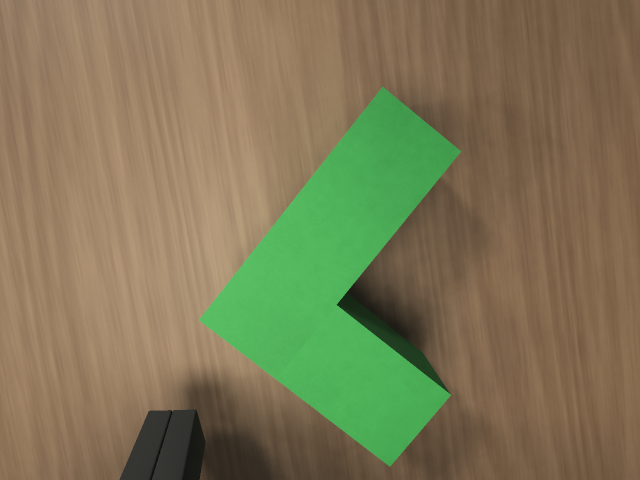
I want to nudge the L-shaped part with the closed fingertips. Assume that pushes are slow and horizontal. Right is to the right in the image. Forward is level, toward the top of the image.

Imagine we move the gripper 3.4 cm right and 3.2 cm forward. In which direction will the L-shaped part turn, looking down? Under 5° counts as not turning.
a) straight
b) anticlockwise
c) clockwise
a
